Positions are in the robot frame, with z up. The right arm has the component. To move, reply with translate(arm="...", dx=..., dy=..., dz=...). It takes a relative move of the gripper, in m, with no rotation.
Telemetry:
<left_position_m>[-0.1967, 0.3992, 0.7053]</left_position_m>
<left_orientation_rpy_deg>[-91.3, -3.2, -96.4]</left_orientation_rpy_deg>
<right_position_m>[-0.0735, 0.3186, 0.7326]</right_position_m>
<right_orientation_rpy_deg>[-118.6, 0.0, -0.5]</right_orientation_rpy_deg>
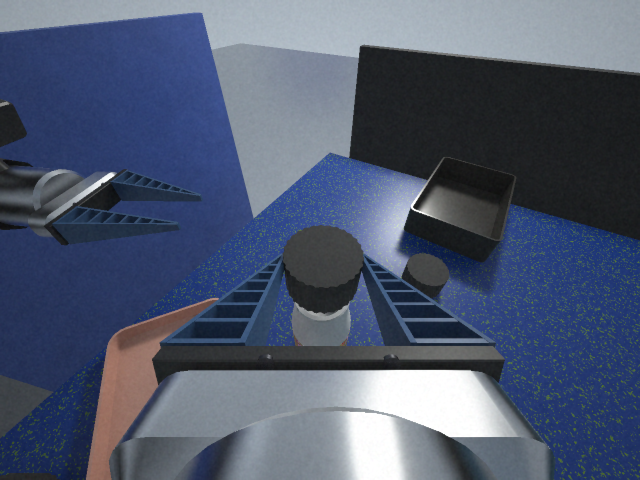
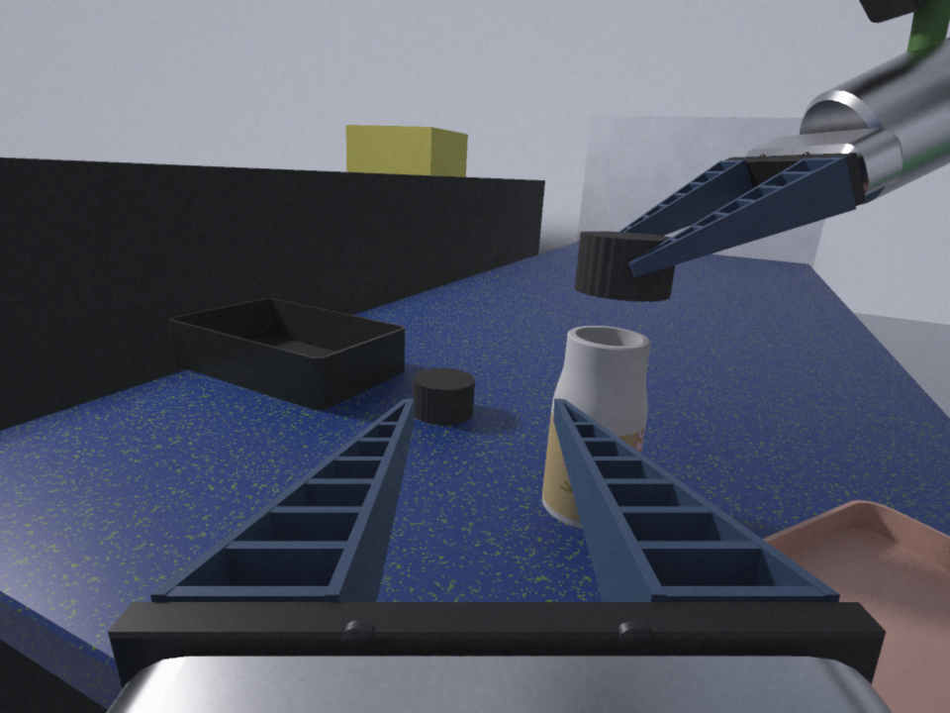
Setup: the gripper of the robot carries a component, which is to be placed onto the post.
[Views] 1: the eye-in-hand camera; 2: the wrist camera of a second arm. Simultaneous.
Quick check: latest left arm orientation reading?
[-91.3, -3.2, -96.4]
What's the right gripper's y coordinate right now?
0.3186
